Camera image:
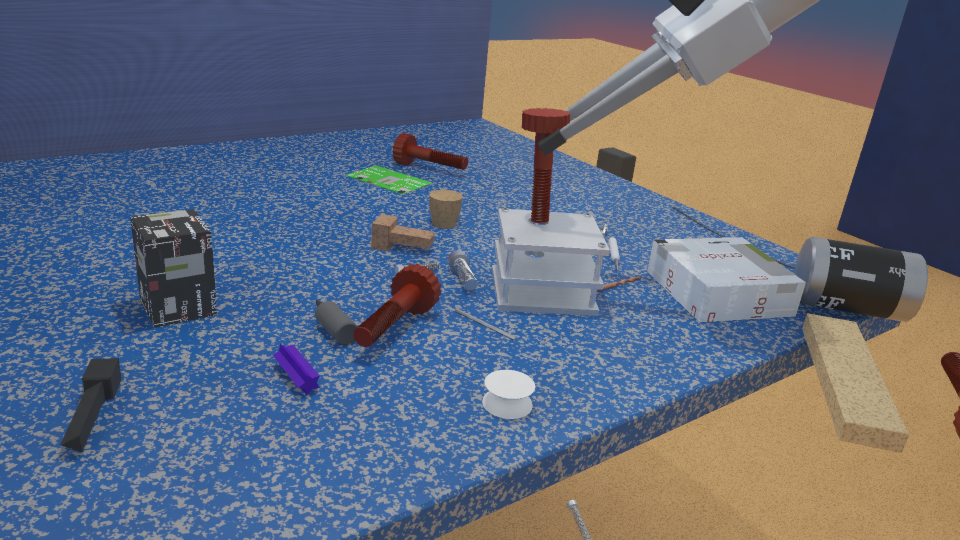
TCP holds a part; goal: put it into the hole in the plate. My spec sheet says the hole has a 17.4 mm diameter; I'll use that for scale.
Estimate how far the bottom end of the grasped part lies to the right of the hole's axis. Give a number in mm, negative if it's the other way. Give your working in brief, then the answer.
Tip at [539, 220], hole at [538, 221]
Gap along the axis ≈ 0.8 mm
Pushed straight in, it lands at [539, 221]
Its miss has a component of 1.3 px to the right
Scale that way ≈ 1.19 px/mm
Offset = 1.3 / 1.19 = 1.1 mm
Answer: 1.1

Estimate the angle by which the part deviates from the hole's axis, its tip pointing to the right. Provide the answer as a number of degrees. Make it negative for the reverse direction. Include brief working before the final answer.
Tip at [539, 220]
50 mm back along its center line: [543, 162]
If it were straight, that would be at [547, 163]
The difference has a component of 4.1 px to the left
At about 1.23 px/mm, that's 4.1 / 1.23 = 3.3 mm
Its top leans asin(3.3 / 50) = 4° that way, so its tip points to the right
Answer: 4
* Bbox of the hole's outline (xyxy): [528, 217, 548, 225]
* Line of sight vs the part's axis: 72°
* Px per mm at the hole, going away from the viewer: 0.4
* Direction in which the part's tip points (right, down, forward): [-0.03, 0.93, 0.37]
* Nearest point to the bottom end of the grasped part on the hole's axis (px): [538, 220]
